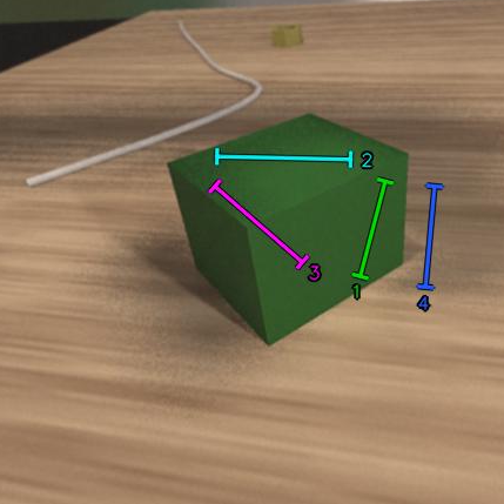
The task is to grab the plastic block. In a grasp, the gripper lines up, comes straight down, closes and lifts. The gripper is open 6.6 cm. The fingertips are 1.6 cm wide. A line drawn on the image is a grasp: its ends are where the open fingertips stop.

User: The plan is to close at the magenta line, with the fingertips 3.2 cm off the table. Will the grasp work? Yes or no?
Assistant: Yes
